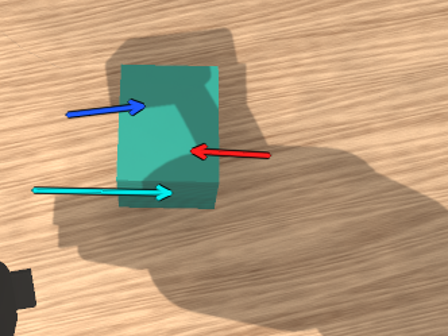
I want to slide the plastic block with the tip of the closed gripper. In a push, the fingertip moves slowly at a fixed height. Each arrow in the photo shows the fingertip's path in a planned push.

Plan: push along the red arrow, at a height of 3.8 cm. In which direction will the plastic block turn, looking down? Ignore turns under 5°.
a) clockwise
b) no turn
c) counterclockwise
a

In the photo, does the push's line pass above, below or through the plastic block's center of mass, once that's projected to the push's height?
Below it

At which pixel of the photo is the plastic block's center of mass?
[168, 137]

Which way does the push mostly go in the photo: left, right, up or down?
left
